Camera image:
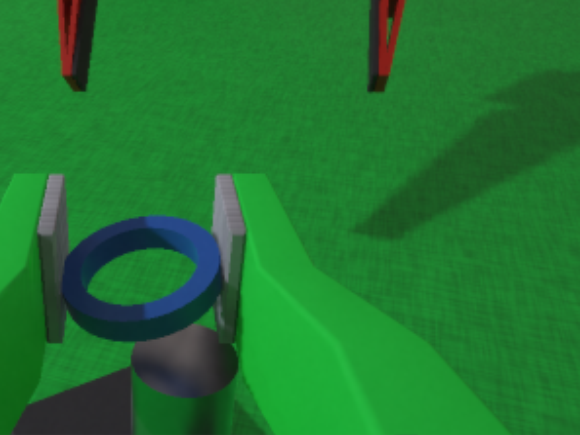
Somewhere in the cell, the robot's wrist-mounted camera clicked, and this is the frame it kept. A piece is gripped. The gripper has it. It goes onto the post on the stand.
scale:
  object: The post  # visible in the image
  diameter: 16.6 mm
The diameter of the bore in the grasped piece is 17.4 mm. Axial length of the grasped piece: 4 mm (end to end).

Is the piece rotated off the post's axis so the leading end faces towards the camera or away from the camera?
Away
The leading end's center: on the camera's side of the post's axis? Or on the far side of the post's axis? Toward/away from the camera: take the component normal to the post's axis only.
Far side
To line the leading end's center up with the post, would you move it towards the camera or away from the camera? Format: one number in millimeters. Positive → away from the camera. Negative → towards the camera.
-2.7
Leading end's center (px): x=143, y=285
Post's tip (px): x=184, y=357
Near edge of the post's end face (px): x=184, y=397
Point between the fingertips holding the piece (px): x=140, y=228
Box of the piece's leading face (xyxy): [66, 236, 223, 343]
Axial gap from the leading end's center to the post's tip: 11.7 mm
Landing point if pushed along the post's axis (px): x=142, y=344
